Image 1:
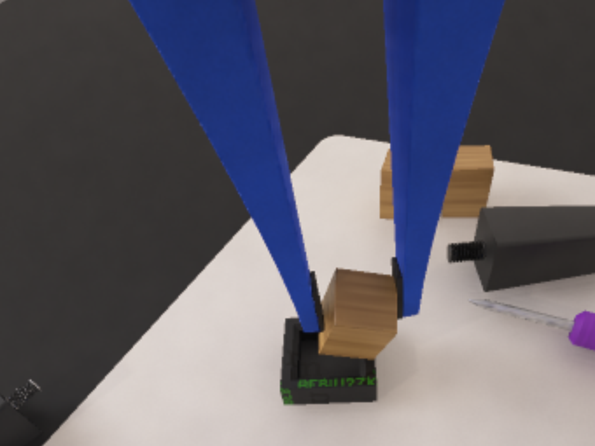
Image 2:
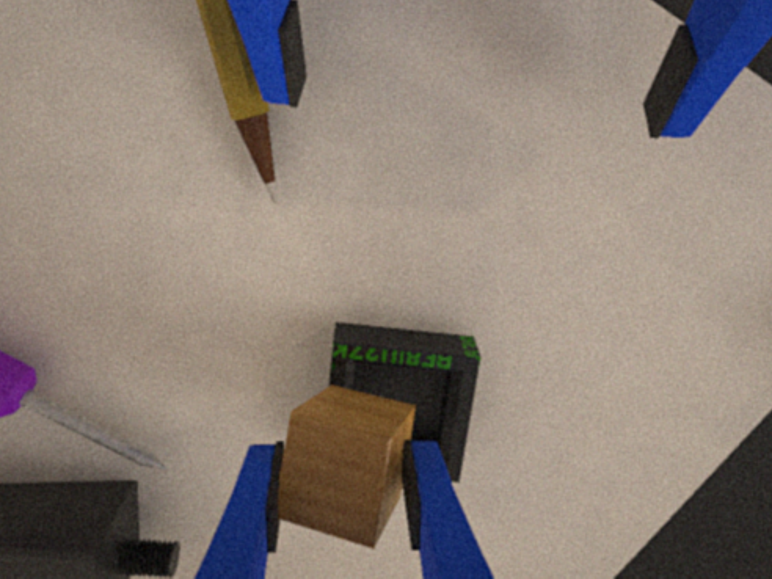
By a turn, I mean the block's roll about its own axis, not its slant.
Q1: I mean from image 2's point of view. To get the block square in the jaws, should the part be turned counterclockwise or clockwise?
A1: Counterclockwise

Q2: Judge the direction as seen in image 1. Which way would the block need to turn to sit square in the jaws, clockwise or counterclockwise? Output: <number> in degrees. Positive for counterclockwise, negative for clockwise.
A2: 10.3

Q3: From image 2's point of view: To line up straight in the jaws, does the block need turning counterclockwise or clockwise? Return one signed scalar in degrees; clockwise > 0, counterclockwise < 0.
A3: -10.3
